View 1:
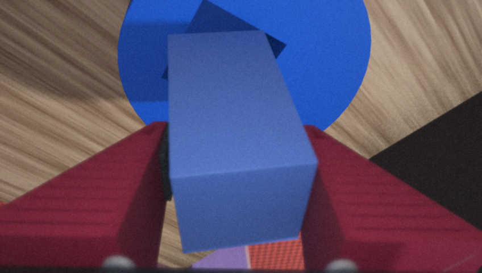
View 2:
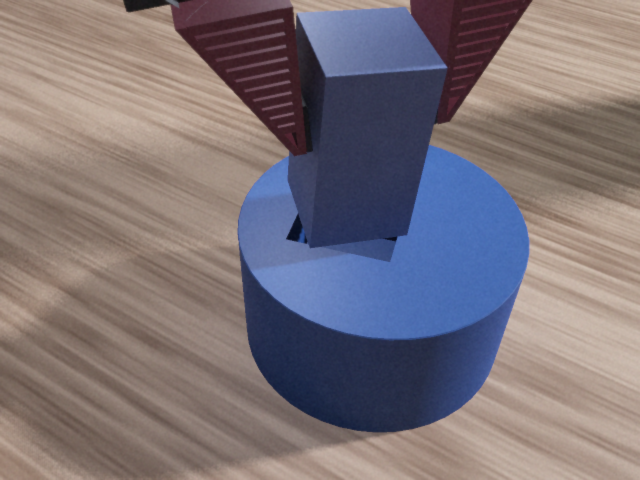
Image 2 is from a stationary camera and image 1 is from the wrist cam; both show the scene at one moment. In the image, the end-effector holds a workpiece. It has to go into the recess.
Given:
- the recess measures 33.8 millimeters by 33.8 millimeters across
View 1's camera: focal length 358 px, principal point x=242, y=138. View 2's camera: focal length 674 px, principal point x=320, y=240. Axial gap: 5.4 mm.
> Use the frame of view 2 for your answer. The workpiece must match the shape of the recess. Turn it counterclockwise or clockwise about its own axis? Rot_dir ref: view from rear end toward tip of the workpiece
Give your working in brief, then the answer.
Across its tip, its midline runs from x=298, y=213 to x=391, y=201
Matched to the recess, that would run from x=299, y=195 to x=392, y=219
So it's rolled about 31° counterclockwise
So: clockwise
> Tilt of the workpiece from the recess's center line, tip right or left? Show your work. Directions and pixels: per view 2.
Tip at x=345, y=207
50 mm back along its center line: x=364, y=72
If it were straight, that would be at x=353, y=69
The difference has a component of 10.9 px right
At about 3.72 px/mm, that's 10.9 / 3.72 = 2.9 mm
Its rear end leans asin(2.9 / 50) = 3° that way, so its tip points left
So: left
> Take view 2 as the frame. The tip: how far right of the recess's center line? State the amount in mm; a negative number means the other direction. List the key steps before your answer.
Tip at x=345, y=207, recess at x=350, y=215
Gap along the axis ≈ 5.4 mm
Pushed straight in, it lands at x=344, y=219
Its miss has a component of 5.5 px left
Scale that way ≈ 3.04 px/mm
Offset = 5.5 / 3.04 = 1.8 mm
So: -1.8
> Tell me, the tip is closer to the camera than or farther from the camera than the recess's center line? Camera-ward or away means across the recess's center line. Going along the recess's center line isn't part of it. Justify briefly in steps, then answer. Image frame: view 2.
View 2: tip at x=345, y=207, recess at x=350, y=215
View 1: tip at x=217, y=72, recess at x=223, y=61
Let g be the gap along the axis, d the offset away from view 2's camera, and s the offset to the right in view 2
s ≈ -1.8 mm
In view 2 it looks 2.5 mm out along the axis: 0.73 g + 0.68 d = 2.5
In view 1 it looks 3.7 mm out along the axis: 0.5 g - 0.79 d + 0.36 s = 3.7
Solving: g = 5.4 mm, d = -2.1 mm
So: closer
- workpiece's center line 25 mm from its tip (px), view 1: x=225, y=118
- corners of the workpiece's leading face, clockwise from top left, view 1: x=167, y=34, x=263, y=29, x=257, y=103, x=177, y=110
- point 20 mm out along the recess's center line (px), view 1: x=227, y=92
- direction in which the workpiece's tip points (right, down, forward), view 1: [-0.16, -0.69, 0.71]
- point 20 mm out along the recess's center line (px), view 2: x=353, y=168
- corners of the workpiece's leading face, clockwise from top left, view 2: x=287, y=180, x=376, y=170, x=407, y=235, x=309, y=248
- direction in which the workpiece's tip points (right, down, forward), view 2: [-0.08, 0.69, 0.72]
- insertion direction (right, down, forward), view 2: [-0.02, 0.71, 0.71]
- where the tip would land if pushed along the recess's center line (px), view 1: x=216, y=64
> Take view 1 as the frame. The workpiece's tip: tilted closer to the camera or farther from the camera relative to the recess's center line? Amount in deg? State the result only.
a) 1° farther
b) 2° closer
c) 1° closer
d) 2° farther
b
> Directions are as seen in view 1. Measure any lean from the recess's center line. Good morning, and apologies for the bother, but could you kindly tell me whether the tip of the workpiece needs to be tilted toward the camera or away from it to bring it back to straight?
Away
